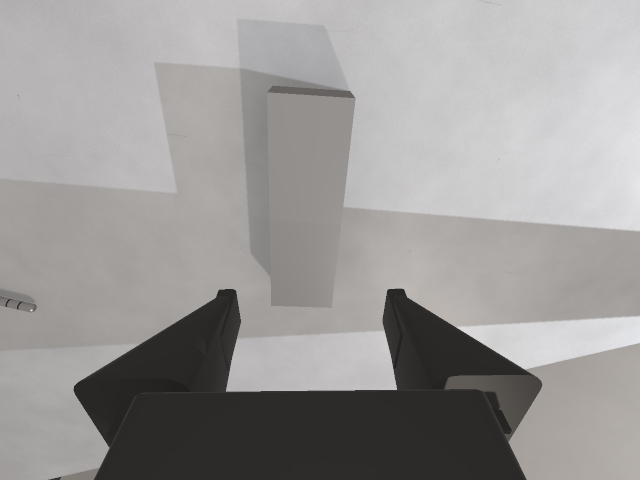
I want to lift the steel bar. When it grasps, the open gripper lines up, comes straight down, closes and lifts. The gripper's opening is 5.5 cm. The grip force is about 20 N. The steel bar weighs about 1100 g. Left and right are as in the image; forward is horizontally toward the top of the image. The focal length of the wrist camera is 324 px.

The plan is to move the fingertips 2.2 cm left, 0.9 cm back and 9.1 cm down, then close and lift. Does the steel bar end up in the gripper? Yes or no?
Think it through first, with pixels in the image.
Open fingertips: (233, 215) and (321, 215)
Their height above the table: 1.0 cm
Way in: a finger hits the steel bar at (331, 238).
Answer: No

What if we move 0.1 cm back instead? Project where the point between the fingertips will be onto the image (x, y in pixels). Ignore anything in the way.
(312, 307)

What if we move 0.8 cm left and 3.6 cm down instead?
(295, 252)

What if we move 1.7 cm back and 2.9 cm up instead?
(312, 404)

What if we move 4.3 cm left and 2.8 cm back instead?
(210, 357)
